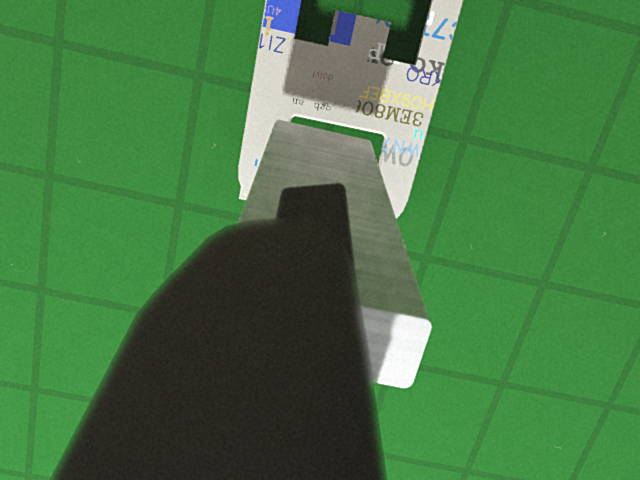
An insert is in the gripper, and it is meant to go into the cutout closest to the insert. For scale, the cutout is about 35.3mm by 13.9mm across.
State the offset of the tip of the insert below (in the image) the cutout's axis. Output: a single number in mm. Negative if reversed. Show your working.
Leading end at (319, 148), cutout at (335, 144)
Gap along the axis ≈ 13.4 mm
Pushed straight in, it lands at (320, 139)
Its miss has a component of 4.4 px up in the image
Scale that way ≈ 2.67 px/mm
Offset = 4.4 / 2.67 = 1.6 mm
=> -1.6
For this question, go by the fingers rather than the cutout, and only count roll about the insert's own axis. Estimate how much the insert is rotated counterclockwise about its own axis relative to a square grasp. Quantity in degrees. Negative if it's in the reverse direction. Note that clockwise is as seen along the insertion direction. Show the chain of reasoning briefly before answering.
Across its leading end, its midline runs from (271, 137) to (367, 158)
Square in the fingers, that would run from (271, 152) to (369, 143)
So it's rolled about 18° clockwise
=> -18
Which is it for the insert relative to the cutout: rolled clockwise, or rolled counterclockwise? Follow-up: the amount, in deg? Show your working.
Across its leading end, its midline runs from (271, 137) to (367, 158)
Matched to the cutout, that would run from (271, 138) to (367, 157)
So it's rolled about 1° clockwise
=> clockwise, 1°
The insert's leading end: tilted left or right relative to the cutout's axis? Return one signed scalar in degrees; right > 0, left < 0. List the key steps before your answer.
Leading end at (319, 148)
30 mm back along its center line: (319, 171)
If it were straight, that would be at (319, 171)
The difference has a component of 0.1 px right
At about 3.29 px/mm, that's 0.1 / 3.29 = 0.0 mm
Its back end leans asin(0.0 / 30) = 0° that way
=> 0
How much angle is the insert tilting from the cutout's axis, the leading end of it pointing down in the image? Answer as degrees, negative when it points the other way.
0
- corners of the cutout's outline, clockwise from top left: (291, 115), (385, 135), (376, 171), (284, 152)
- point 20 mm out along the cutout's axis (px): (336, 157)
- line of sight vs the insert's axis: 13°
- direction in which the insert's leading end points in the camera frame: [0.00, -0.37, 0.93]
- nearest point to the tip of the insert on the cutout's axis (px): (335, 152)
